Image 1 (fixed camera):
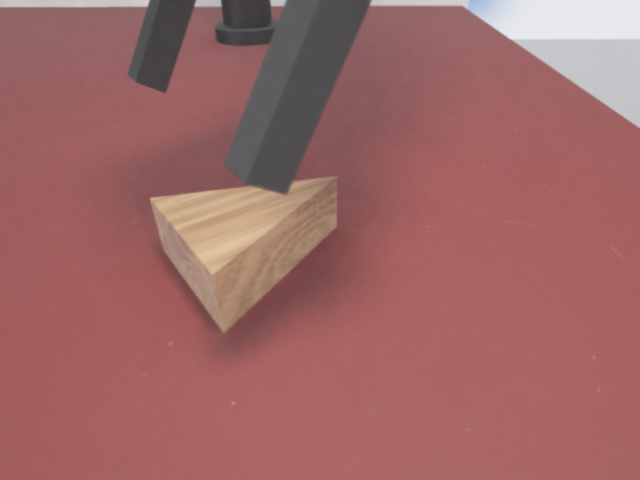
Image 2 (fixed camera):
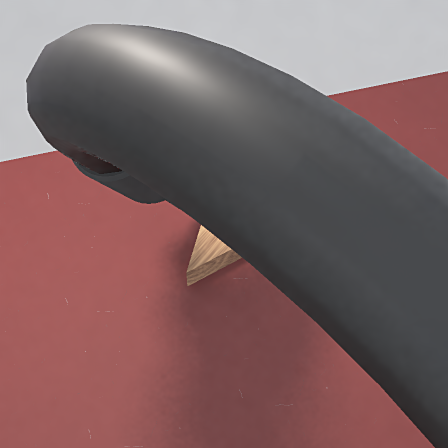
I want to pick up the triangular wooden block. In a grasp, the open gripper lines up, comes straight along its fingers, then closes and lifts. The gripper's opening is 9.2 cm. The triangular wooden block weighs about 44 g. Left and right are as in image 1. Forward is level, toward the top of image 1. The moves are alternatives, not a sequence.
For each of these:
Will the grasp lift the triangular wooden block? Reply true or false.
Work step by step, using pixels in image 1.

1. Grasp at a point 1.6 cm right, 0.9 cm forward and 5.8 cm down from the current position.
Open fingertips: (213, 197) and (307, 302)
Their height above the table: 1.4 cm
Way in: clear.
The fingers overlap it by 2.1 cm from their tips.
Width at the pads: 4.4 cm
Once gripped, the pads press on it about 25° from head-on.
Weight: about 44 g
Center of mass: (241, 238)
The pads can hold that.
Answer: true

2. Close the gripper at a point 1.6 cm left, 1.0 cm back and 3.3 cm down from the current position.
Open fingertips: (124, 171) and (197, 287)
Their height above the table: 3.8 cm
Way in: clear.
Between the pads: nothing. They close 1.3 cm to the side of it.
Answer: false

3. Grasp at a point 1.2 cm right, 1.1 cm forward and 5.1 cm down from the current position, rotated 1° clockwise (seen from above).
Open fingertips: (206, 183) and (295, 285)
Their height above the table: 2.0 cm
Way in: clear.
The fingers overlap it by 1.3 cm from their tips.
Width at the pads: 4.6 cm
Once gripped, the pads press on it about 25° from head-on.
Weight: about 44 g
Center of mass: (241, 238)
The pads can hold that.
Answer: true

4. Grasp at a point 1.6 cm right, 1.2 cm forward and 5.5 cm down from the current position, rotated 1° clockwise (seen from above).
Open fingertips: (215, 190) and (305, 293)
Their height above the table: 1.6 cm
Way in: clear.
The fingers overlap it by 1.8 cm from their tips.
Width at the pads: 4.3 cm
Once gripped, the pads press on it about 25° from head-on.
Weight: about 44 g
Center of mass: (241, 238)
The pads can hold that.
Answer: true

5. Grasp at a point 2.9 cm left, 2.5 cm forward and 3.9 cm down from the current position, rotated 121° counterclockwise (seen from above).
Open fingertips: (61, 240) and (214, 147)
Their height above the table: 3.2 cm
Way in: clear.
Between the pads: nothing. They close 0.4 cm short of it.
Answer: false

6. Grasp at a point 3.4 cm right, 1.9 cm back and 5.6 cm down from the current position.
Open fingertips: (240, 225) and (364, 361)
Their height above the table: 1.5 cm
Way in: a finger hits the triangular wooden block at (259, 186).
Answer: false
